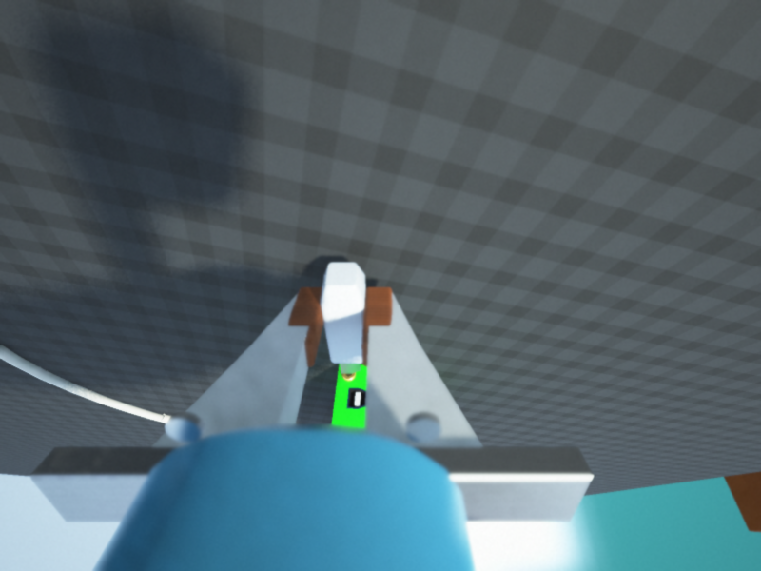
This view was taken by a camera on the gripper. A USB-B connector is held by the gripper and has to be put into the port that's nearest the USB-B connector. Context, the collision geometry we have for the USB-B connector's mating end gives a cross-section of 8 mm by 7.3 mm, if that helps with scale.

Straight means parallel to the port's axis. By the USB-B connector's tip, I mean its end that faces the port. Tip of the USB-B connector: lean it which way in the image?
Right
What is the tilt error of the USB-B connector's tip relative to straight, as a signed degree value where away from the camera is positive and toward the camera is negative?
-7°
